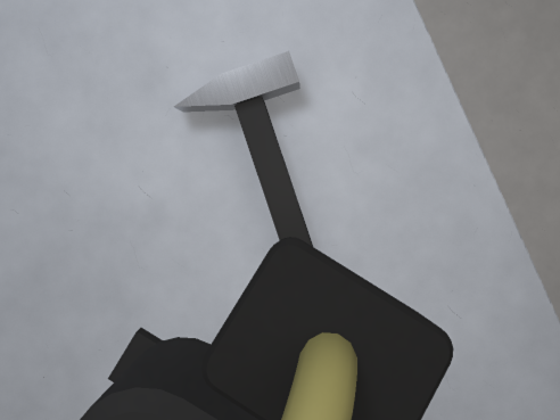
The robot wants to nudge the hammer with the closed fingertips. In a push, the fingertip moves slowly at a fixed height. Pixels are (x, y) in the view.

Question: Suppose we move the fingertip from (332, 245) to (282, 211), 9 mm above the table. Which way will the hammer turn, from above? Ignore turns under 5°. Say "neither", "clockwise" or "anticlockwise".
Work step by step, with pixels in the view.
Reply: In the view, it goes mostly left.
The center of mass is at (251, 98).
The push's line passes below the center of mass.
Pushing left, below the center of mass, turns it clockwise.
Answer: clockwise
